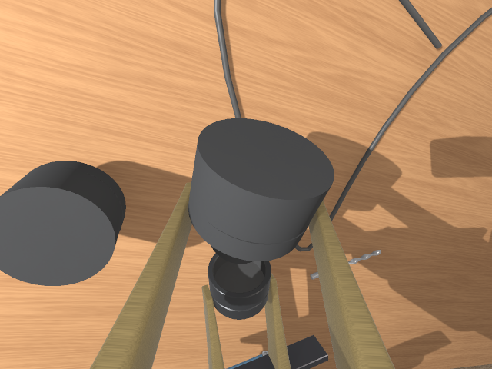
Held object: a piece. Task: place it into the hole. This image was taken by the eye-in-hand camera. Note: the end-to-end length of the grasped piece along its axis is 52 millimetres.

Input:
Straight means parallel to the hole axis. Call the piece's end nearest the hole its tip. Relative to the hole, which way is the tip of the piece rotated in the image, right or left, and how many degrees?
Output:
Left, 12.8 degrees
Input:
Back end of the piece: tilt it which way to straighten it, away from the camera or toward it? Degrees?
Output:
Away from the camera, 2.5°
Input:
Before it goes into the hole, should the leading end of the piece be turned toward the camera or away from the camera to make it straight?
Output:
toward
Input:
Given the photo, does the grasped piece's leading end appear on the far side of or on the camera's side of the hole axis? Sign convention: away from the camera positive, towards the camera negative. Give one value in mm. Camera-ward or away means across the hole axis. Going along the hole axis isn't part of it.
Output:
-1.7
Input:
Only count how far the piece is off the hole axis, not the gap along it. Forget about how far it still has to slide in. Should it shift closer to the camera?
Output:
No
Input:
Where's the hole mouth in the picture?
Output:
[239, 267]
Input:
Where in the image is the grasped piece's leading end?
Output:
[236, 239]
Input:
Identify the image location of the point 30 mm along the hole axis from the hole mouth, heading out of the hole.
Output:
[239, 230]
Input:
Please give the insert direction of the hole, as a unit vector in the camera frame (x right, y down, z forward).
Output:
[-0.02, 0.80, 0.60]
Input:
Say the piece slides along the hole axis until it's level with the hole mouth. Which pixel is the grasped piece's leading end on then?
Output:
[237, 270]
